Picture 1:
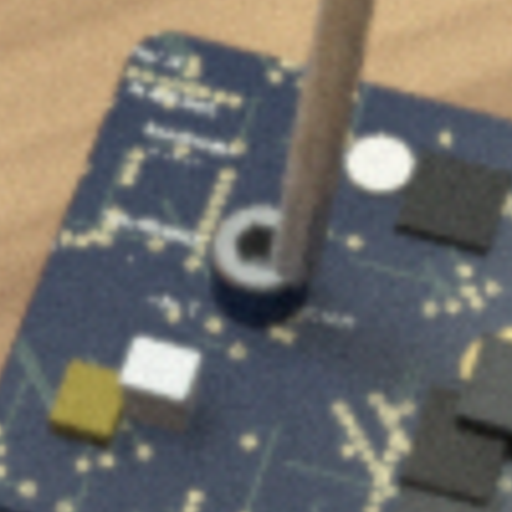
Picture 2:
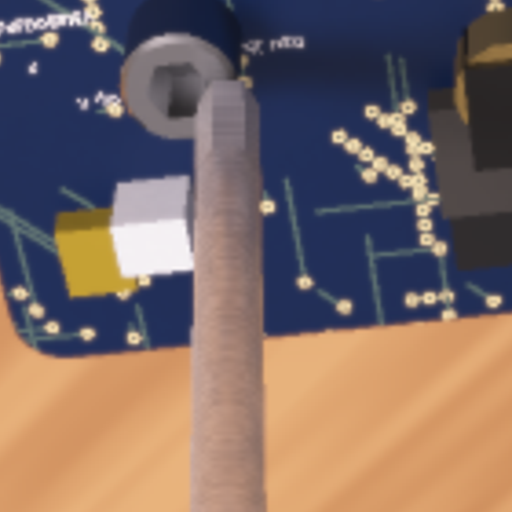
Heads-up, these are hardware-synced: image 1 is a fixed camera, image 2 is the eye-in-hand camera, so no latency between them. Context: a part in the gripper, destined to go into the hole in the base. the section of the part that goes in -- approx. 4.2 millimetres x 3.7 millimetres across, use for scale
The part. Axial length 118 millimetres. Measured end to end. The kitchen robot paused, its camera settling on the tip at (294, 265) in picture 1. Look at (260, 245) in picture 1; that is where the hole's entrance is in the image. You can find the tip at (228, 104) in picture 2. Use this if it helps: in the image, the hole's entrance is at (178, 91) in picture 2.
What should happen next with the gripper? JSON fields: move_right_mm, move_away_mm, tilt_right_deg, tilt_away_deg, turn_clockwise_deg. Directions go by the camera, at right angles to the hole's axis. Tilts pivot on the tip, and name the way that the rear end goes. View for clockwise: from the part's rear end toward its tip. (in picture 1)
{"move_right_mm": -2.7, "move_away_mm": 2.1, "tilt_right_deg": -6, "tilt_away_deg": -4, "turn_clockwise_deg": -10}
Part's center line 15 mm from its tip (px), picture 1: (318, 148)
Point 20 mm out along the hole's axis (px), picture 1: (262, 102)
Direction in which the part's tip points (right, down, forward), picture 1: [-0.12, 0.71, 0.69]
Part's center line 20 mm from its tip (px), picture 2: (228, 254)
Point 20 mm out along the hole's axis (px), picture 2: (155, 271)
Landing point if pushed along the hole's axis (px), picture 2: (228, 101)
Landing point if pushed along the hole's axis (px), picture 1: (294, 268)

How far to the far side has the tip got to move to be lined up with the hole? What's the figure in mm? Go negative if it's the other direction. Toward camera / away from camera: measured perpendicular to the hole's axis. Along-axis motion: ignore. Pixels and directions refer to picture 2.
-0.3

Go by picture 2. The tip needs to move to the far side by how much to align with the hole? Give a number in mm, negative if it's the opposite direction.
-0.3
